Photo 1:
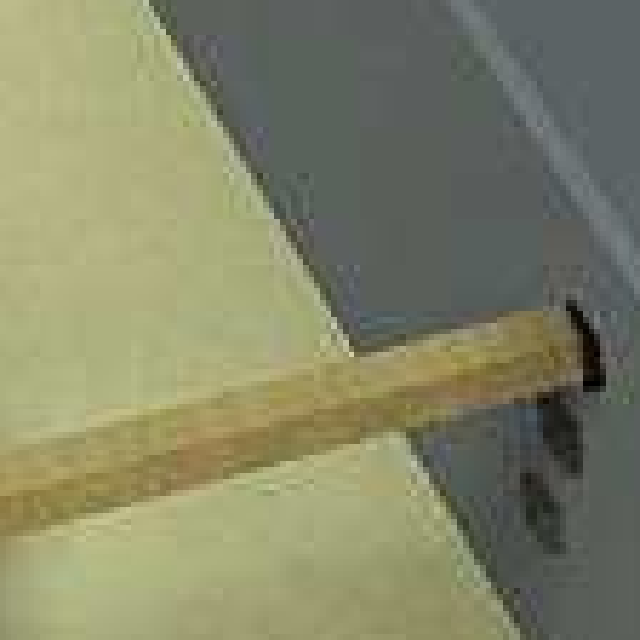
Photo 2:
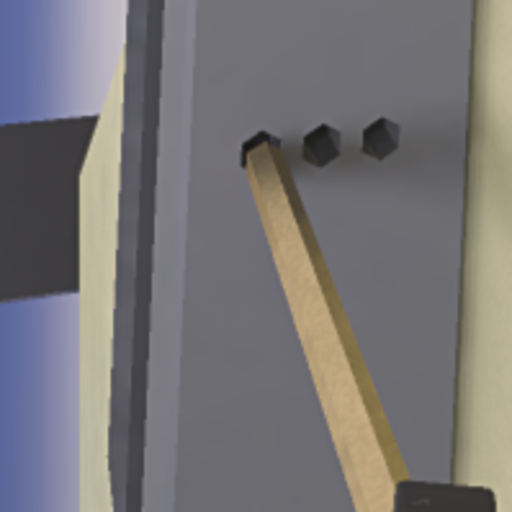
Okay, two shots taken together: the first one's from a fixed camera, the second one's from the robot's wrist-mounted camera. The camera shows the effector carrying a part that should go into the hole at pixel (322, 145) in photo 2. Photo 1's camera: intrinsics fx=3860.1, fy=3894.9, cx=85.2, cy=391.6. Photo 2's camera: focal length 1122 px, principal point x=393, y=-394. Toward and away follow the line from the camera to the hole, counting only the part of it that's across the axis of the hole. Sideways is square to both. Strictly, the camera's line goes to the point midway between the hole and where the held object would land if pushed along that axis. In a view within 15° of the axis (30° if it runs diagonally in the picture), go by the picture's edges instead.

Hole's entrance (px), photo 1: x=560, y=432
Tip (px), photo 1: x=568, y=342
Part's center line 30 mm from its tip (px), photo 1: x=76, y=476
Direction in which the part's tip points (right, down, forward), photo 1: [0.94, -0.25, 0.23]
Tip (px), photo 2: x=263, y=159
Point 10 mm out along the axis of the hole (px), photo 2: x=342, y=183
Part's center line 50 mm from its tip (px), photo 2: x=375, y=471
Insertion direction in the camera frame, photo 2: [-0.32, -0.02, 0.95]
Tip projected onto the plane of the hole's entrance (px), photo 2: x=262, y=158
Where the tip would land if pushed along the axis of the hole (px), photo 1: x=573, y=340
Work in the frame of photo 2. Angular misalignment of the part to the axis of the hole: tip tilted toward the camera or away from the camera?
Toward
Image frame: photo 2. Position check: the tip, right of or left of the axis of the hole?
Left
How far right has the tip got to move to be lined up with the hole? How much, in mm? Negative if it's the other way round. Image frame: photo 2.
8
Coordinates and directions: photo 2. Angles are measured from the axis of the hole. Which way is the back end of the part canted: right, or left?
It's canted left.
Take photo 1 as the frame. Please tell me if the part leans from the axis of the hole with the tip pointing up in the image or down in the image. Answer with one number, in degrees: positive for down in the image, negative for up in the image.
3.9
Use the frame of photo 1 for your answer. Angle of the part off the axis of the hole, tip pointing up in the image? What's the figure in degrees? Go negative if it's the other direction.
-3.9
